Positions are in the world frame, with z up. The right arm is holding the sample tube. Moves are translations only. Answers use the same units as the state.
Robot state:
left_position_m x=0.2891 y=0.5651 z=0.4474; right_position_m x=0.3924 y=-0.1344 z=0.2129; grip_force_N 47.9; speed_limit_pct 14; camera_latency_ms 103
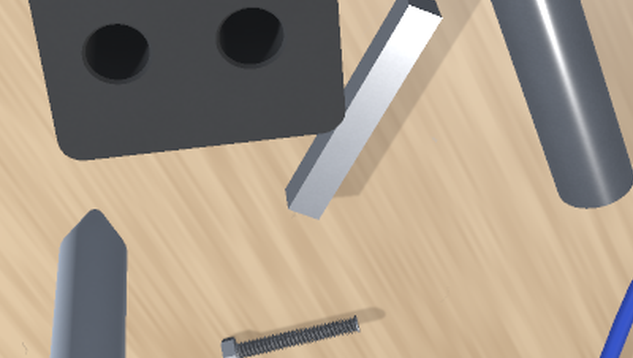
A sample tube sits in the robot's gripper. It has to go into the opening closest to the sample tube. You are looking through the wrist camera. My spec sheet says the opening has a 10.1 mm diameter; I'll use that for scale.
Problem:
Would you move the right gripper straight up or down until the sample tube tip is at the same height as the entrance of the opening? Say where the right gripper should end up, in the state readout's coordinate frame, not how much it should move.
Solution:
x=0.3924 y=-0.1344 z=0.1748
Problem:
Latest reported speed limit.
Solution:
14%
